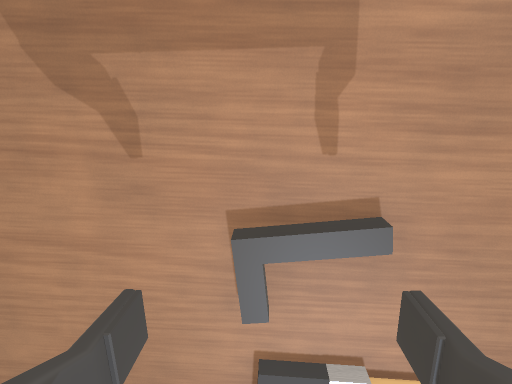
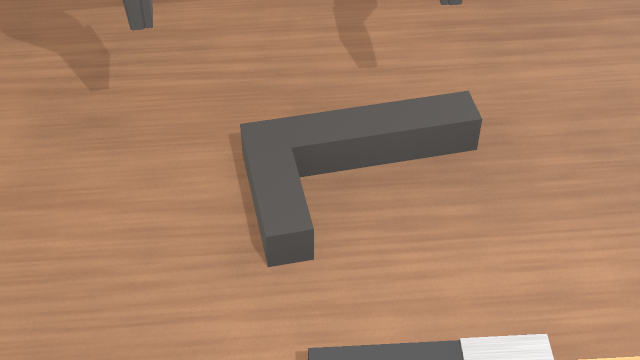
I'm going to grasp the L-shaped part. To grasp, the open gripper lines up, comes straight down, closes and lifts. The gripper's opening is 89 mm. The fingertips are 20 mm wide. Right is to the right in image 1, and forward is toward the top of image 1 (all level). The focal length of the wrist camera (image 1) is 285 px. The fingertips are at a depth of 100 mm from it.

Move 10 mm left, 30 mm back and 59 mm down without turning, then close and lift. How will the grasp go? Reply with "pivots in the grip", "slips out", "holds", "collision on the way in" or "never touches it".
holds

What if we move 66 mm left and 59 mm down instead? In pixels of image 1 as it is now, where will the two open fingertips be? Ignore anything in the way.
(75, 240) and (230, 240)

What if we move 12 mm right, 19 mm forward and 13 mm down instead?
(185, 249) and (423, 248)
